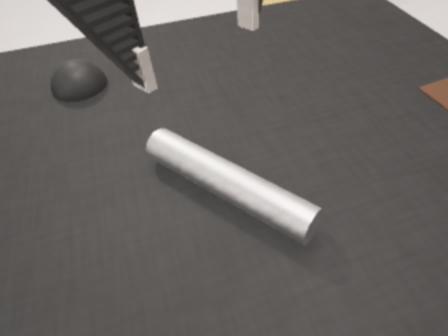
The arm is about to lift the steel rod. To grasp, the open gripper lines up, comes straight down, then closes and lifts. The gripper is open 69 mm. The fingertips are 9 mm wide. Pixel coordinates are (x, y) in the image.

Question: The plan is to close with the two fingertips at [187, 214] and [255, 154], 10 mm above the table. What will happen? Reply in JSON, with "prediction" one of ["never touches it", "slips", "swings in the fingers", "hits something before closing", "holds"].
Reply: {"prediction": "holds"}
